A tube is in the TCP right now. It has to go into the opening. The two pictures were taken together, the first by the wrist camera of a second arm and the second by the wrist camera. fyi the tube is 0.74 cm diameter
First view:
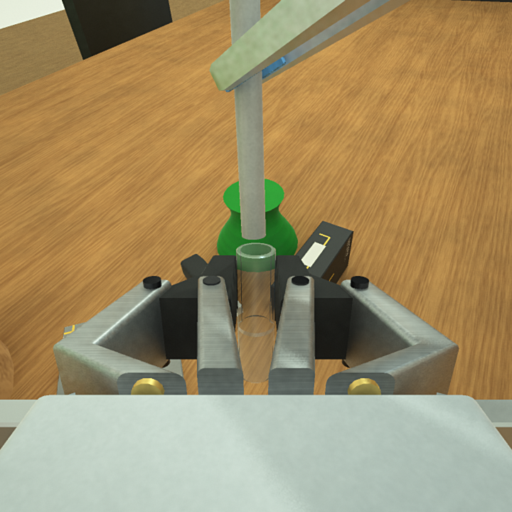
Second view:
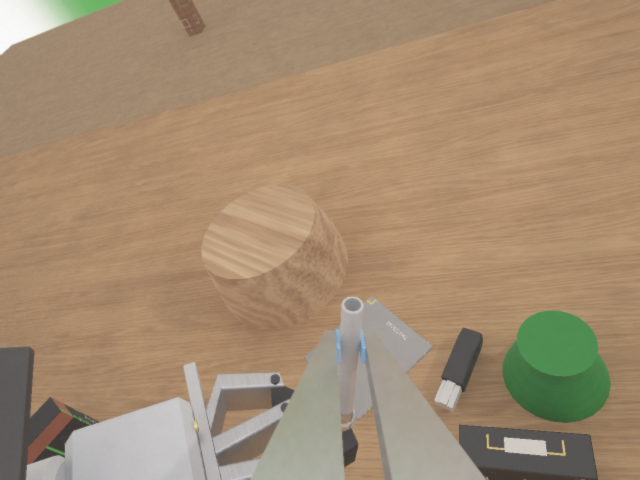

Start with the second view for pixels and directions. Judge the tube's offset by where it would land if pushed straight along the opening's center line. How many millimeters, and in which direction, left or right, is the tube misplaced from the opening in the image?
0.8 mm, right

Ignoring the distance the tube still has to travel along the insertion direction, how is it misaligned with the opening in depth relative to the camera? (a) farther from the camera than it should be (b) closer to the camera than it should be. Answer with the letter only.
a

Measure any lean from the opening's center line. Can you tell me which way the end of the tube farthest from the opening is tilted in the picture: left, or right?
Left

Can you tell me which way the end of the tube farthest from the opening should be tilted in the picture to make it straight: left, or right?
Right

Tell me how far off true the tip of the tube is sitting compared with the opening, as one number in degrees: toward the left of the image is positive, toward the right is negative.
-2°
